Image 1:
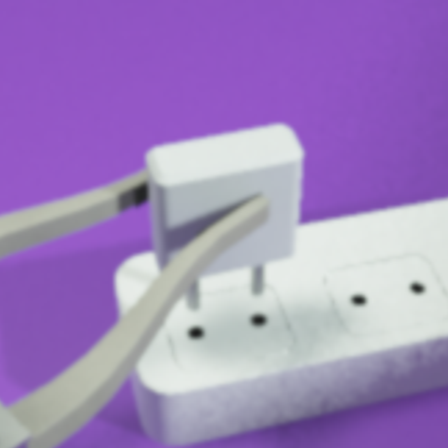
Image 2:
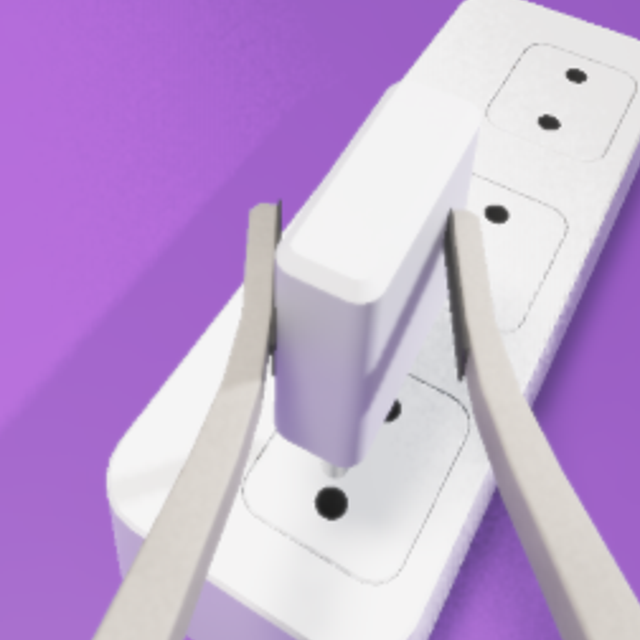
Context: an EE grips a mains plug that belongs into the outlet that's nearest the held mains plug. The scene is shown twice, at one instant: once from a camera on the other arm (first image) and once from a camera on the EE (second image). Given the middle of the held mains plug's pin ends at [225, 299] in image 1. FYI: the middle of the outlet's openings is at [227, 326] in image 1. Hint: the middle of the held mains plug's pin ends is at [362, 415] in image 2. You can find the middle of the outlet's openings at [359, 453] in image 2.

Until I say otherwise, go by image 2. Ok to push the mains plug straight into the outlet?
No. Roll the mains plug 2.4° clockwise, as seen from its top. Then slide it straight in.
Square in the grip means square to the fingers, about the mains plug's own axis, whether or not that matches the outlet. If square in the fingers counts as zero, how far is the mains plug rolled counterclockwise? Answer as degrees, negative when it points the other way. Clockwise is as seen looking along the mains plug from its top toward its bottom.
-27.2
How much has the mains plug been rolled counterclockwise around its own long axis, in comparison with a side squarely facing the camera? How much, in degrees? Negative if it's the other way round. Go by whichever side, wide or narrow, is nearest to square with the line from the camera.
-20.2
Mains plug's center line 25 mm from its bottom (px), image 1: [225, 236]
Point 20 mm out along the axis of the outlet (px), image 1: [227, 279]
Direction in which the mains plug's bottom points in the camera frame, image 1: [-0.04, 0.71, 0.70]
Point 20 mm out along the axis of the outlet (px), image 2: [366, 383]
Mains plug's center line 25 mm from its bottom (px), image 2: [372, 317]
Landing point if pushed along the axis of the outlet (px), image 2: [357, 456]
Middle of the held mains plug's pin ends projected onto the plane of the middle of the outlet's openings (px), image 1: [225, 326]
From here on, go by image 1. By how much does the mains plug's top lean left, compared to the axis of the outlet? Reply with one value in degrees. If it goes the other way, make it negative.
0.0
